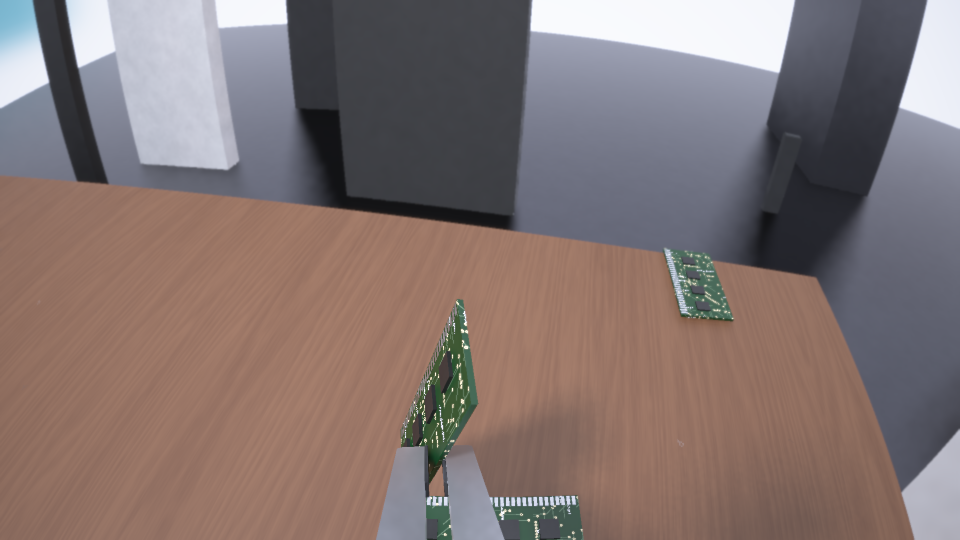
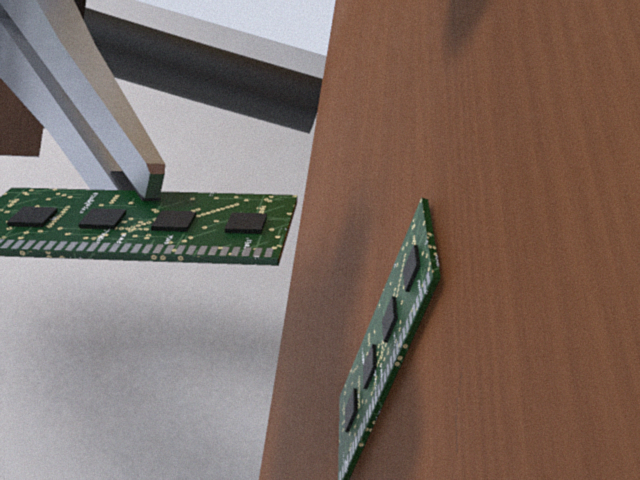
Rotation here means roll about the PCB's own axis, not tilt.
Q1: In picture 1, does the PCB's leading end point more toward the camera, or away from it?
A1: Away
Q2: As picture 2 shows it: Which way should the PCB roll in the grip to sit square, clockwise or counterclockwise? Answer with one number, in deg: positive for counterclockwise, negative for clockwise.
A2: -17
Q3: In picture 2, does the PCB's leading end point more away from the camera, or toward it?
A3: Toward
